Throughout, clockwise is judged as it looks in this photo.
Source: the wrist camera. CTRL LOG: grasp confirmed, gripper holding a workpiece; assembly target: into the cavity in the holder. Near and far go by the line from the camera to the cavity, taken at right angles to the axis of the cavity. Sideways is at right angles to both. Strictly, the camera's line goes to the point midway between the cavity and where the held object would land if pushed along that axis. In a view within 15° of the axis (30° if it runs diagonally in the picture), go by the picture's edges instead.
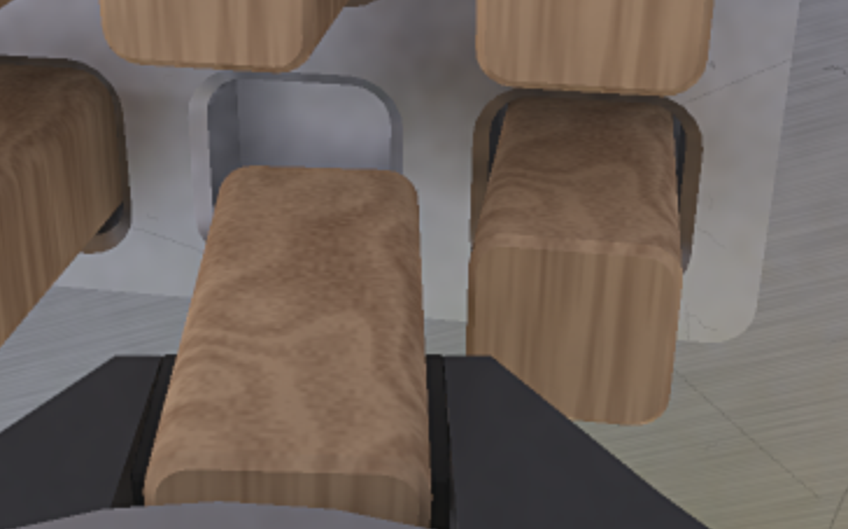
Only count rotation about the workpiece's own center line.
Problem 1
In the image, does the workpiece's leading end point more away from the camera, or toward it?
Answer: away
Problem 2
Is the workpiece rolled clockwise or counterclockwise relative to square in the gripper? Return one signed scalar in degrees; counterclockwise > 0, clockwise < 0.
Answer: -2
